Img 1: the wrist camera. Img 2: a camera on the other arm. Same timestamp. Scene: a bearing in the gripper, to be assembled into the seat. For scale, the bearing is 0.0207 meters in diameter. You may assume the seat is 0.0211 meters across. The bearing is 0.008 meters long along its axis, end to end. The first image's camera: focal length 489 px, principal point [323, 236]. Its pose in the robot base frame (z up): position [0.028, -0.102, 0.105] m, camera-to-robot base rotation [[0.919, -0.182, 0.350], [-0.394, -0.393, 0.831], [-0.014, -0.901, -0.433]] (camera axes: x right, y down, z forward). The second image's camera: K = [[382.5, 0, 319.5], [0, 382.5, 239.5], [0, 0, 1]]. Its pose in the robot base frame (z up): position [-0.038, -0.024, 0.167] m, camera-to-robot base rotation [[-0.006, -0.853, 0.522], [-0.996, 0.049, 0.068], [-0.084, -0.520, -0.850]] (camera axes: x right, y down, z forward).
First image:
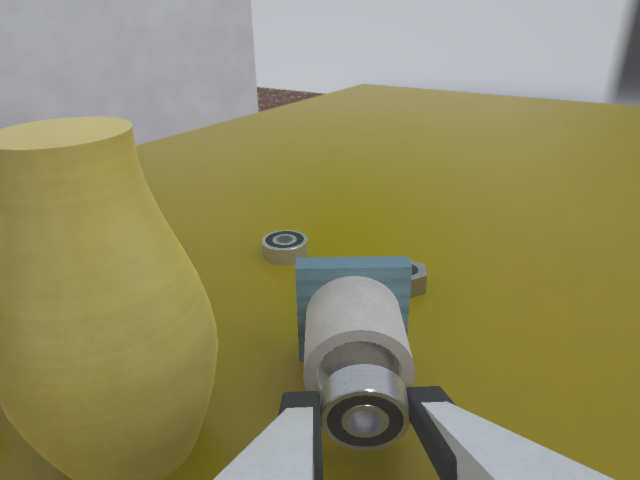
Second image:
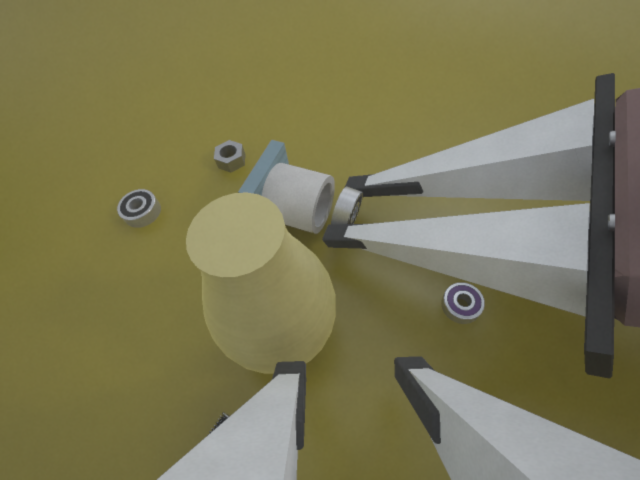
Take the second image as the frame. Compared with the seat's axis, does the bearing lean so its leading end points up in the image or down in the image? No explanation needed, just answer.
Up
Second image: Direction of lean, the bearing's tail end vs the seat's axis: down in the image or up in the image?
Down
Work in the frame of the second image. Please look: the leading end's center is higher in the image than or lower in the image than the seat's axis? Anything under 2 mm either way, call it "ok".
ok
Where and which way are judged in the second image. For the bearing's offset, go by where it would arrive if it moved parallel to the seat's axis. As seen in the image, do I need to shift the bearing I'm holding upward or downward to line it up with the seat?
downward
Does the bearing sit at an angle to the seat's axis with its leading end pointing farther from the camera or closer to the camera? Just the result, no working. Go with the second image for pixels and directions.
Closer
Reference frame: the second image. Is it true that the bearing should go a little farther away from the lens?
Yes
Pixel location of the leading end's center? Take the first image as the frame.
[363, 395]
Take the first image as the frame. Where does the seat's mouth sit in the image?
[359, 375]
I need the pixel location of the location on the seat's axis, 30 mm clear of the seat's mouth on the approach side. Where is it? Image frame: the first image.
[369, 477]
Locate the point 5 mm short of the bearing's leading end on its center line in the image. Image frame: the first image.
[364, 411]
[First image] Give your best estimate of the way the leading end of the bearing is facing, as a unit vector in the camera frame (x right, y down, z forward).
[0.03, -0.50, 0.87]
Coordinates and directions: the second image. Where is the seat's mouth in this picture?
[323, 205]
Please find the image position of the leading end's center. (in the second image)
[339, 207]
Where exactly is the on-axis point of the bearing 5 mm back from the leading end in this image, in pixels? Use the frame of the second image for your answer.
[349, 210]
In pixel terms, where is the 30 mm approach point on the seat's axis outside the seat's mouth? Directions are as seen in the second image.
[383, 221]
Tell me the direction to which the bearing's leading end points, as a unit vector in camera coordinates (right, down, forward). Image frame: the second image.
[-0.91, -0.36, 0.22]
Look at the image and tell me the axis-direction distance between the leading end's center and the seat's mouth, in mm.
8.2 mm
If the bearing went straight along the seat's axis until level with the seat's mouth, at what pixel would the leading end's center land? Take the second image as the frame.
[324, 202]
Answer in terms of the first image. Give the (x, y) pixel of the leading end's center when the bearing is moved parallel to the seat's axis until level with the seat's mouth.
[361, 372]
